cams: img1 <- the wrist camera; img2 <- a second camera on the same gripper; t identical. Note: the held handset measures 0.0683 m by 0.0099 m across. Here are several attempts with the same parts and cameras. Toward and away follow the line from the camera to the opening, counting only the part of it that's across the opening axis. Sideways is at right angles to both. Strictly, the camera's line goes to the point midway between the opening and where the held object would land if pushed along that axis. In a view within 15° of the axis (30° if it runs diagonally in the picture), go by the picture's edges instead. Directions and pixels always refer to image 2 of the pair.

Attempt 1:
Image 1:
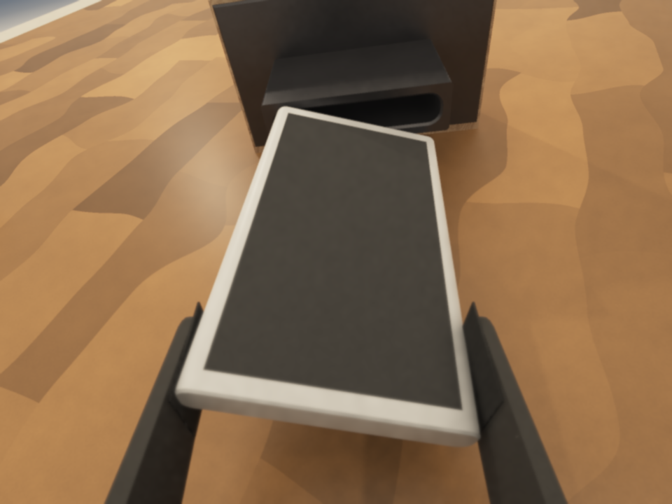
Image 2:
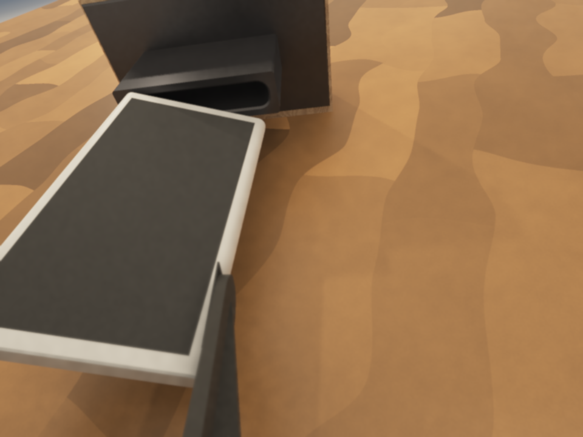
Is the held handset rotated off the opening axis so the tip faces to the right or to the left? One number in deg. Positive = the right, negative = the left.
3
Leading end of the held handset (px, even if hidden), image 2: [197, 114]
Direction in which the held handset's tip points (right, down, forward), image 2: [0.08, -0.73, 0.67]

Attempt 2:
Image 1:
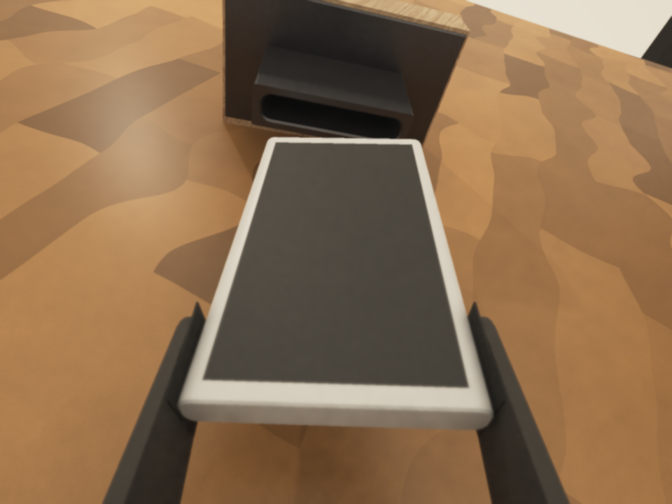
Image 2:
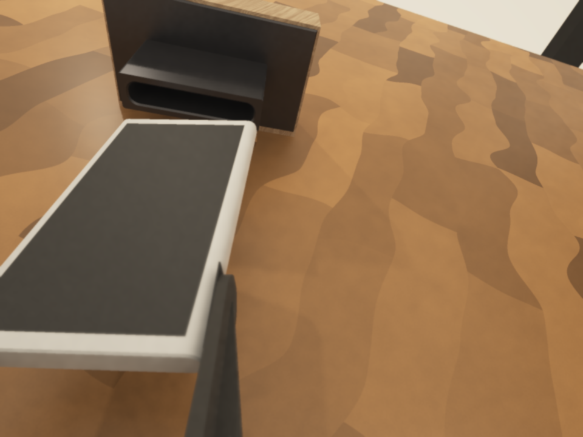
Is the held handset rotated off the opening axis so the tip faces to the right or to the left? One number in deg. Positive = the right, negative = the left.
3
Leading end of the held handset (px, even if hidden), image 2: [190, 128]
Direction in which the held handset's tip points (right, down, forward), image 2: [0.03, -0.68, 0.74]

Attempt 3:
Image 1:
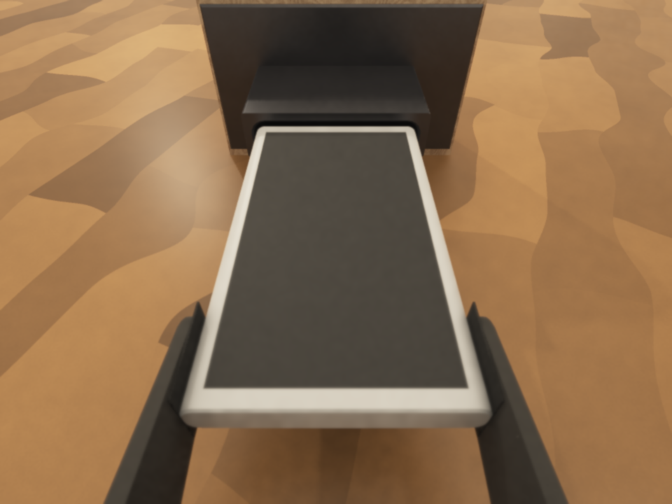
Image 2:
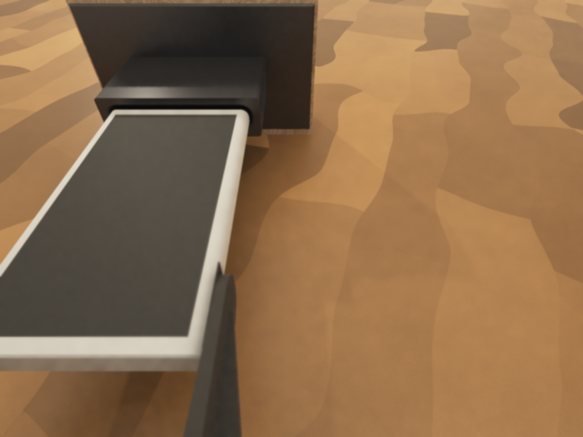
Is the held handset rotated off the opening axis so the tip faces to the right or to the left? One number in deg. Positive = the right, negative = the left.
0
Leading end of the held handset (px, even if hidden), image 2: [181, 118]
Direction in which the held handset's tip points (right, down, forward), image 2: [0.00, -0.72, 0.70]

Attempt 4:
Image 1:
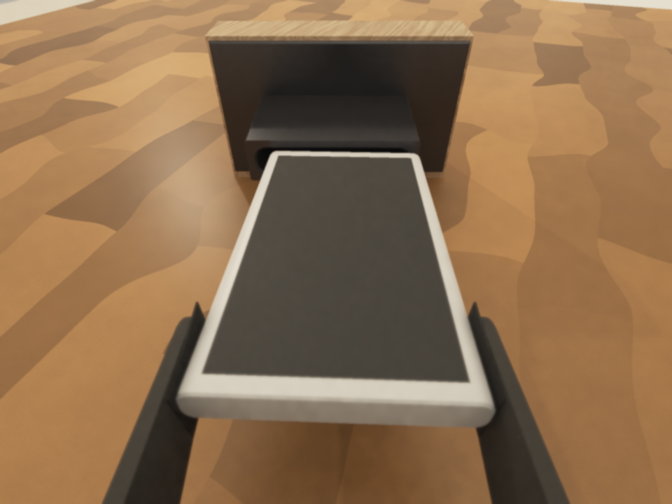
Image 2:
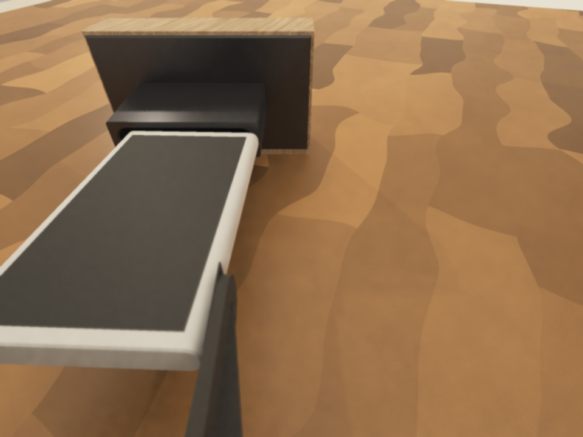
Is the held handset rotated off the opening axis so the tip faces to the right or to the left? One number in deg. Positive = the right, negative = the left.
4
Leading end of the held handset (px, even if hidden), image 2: [193, 140]
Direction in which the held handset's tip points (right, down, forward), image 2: [0.04, -0.62, 0.78]

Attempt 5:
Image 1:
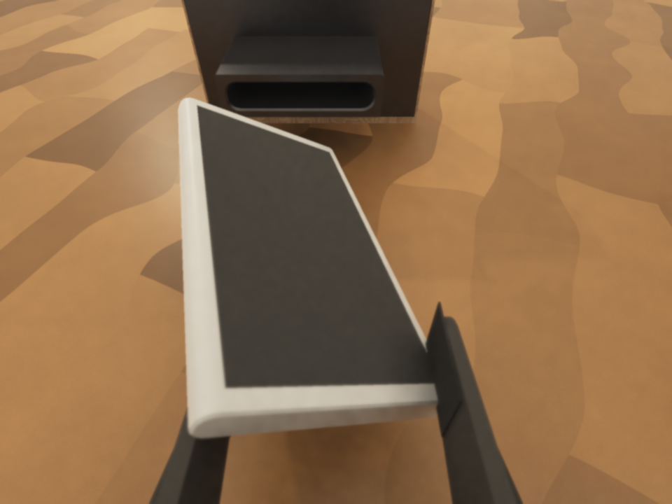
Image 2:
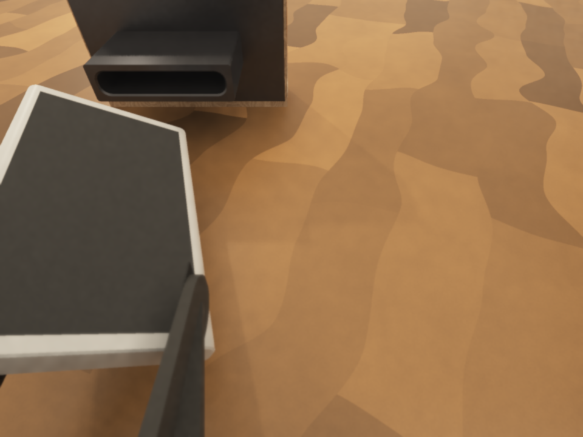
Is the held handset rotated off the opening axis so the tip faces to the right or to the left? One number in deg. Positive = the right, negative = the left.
-12
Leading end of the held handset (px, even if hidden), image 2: [114, 116]
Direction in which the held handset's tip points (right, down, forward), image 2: [-0.28, -0.71, 0.65]
